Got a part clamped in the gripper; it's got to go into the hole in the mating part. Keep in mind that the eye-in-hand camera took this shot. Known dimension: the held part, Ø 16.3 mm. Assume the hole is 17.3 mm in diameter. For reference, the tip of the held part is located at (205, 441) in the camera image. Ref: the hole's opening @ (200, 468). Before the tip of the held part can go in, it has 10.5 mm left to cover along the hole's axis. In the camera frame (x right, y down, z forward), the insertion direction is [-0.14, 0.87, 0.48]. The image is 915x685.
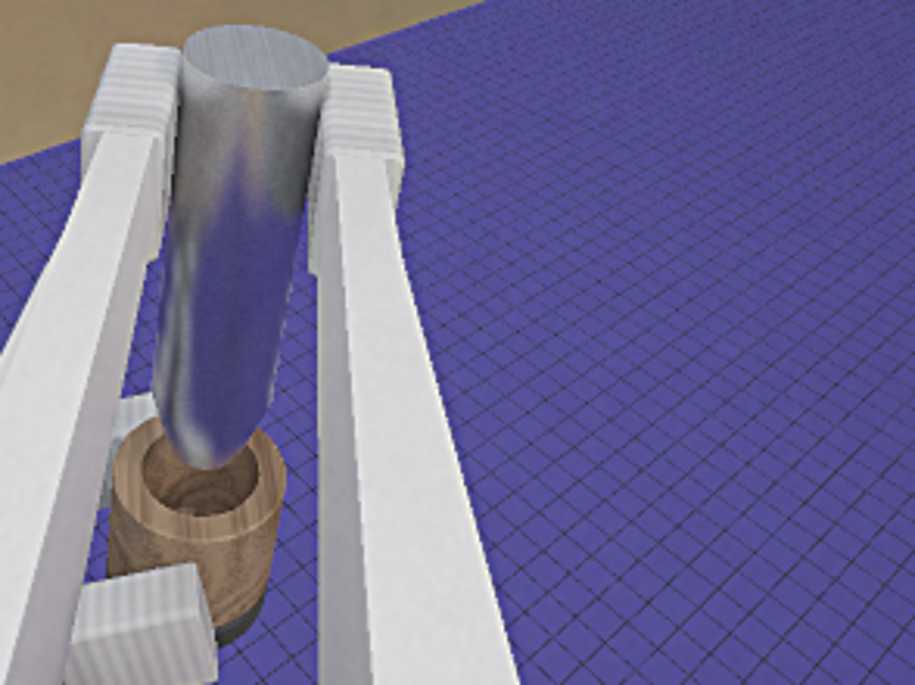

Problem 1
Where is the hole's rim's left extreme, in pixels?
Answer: (142, 462)

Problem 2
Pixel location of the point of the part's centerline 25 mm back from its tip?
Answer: (224, 298)

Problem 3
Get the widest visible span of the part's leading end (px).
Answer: 74

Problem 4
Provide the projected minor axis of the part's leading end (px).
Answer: 56

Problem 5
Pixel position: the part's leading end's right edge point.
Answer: (242, 445)

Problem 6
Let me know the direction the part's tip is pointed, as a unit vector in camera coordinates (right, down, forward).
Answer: [-0.15, 0.86, 0.48]

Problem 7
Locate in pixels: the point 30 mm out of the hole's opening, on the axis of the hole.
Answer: (221, 308)

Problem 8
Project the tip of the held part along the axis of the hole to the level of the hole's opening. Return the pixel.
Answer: (198, 493)

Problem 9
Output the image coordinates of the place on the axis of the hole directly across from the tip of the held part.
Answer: (207, 416)

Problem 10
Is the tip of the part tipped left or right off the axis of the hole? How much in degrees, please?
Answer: 0 deg

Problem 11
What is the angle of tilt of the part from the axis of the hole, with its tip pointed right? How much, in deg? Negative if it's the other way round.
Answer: 0

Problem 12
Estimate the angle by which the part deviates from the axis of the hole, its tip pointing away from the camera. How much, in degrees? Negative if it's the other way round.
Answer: 0

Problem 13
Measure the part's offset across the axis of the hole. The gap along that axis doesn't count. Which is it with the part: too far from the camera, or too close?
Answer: Too close to the camera, 5 mm.

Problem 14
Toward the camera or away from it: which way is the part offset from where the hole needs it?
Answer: Toward

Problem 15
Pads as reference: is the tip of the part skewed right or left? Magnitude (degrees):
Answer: 2 deg left
